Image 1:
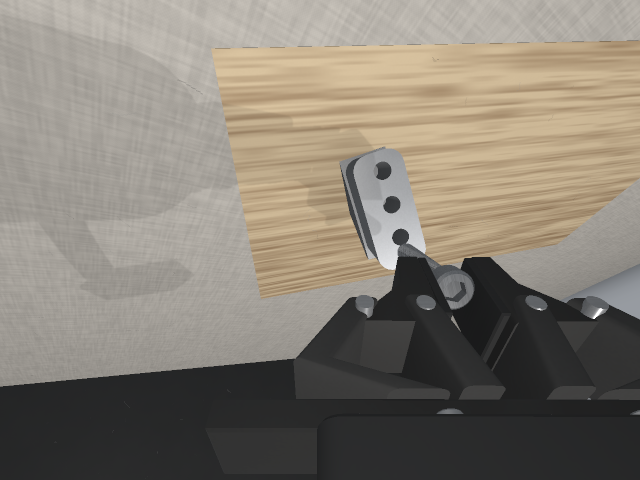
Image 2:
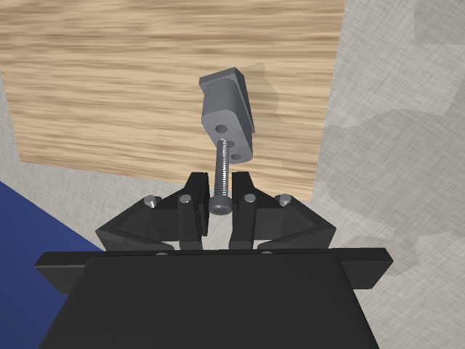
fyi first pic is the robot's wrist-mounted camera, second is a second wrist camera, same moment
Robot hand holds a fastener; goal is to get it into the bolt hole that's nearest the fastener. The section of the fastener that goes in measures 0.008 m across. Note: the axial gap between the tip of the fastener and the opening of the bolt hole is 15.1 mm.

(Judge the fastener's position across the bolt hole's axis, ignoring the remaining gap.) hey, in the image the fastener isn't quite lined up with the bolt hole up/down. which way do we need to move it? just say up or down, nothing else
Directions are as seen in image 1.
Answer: up
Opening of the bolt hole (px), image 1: (400, 237)
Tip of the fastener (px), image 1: (405, 251)
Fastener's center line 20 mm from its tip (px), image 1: (421, 264)
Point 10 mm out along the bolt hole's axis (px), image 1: (406, 241)
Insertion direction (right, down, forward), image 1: [-0.03, -0.21, 0.98]
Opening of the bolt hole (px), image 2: (221, 129)
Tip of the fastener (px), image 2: (223, 142)
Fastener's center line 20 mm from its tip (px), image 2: (222, 168)
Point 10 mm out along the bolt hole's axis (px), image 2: (220, 140)
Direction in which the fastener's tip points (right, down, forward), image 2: [0.01, -0.85, 0.53]
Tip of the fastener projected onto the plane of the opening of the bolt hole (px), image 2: (224, 125)
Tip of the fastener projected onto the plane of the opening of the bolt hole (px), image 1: (396, 243)

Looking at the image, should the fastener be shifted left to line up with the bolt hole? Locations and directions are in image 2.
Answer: Yes

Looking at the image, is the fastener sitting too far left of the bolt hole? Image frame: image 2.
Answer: No
